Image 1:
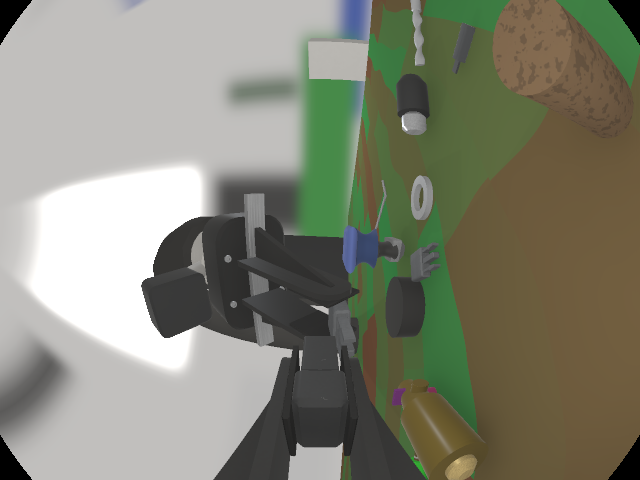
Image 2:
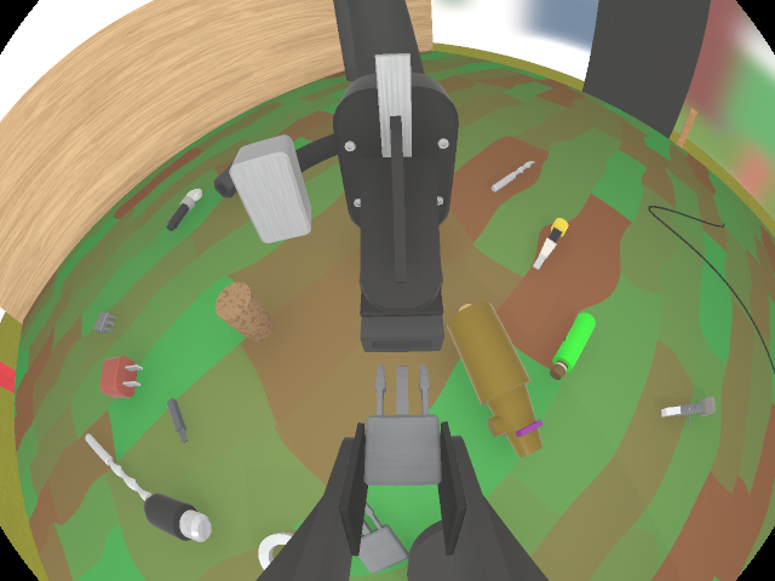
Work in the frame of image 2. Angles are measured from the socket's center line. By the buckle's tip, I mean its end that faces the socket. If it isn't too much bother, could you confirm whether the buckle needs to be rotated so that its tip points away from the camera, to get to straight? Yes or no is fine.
No
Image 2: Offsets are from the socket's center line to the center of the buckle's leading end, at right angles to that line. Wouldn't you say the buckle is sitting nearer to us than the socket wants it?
No
